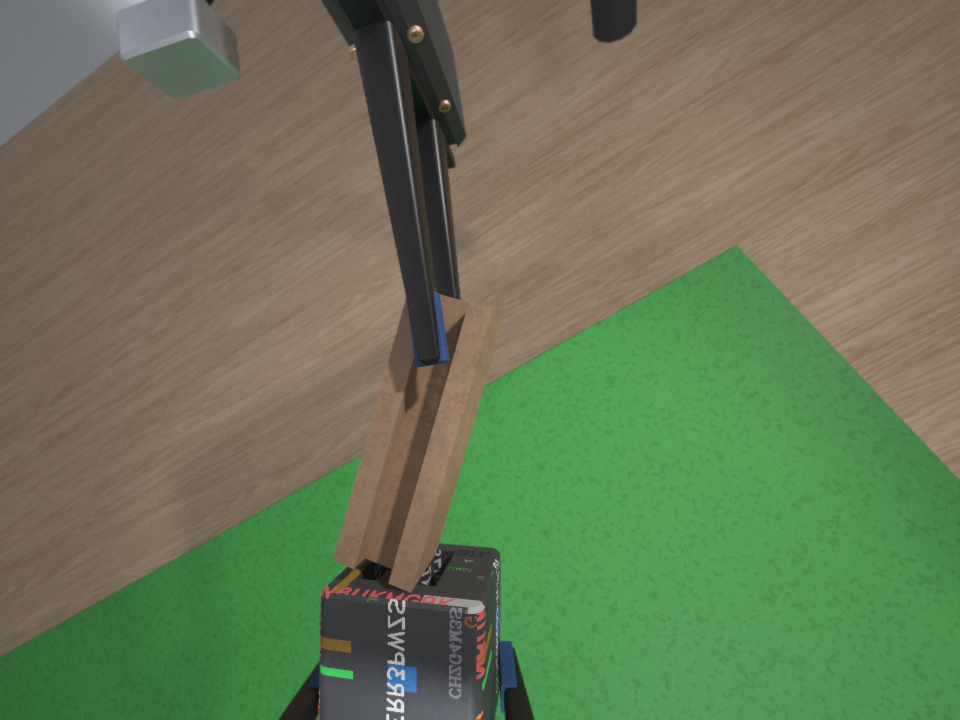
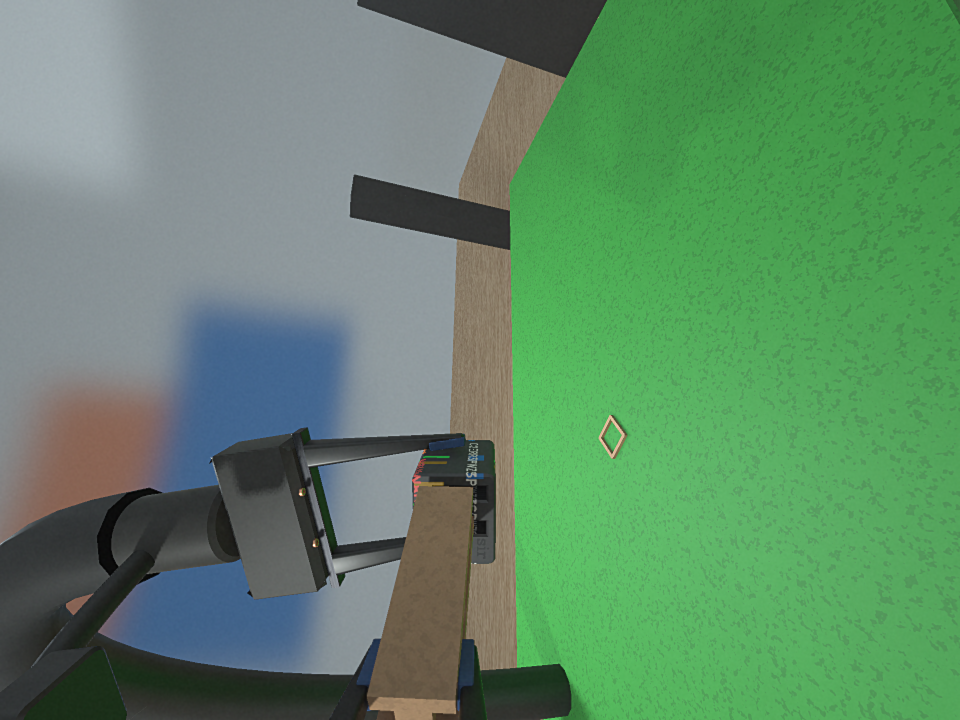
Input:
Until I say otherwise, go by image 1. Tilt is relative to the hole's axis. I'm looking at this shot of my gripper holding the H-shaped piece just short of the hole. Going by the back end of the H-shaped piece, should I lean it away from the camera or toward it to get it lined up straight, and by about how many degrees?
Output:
Away from the camera, 7°
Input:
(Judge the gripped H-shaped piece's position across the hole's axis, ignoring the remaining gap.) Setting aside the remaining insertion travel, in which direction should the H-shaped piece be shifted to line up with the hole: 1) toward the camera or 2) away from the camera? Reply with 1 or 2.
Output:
2
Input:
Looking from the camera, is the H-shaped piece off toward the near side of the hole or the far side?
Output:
Near side
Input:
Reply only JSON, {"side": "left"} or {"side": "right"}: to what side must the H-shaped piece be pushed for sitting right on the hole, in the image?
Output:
{"side": "right"}
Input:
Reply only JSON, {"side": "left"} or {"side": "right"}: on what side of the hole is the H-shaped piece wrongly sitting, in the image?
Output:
{"side": "left"}
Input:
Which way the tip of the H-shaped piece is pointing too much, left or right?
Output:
It points too much to the left.
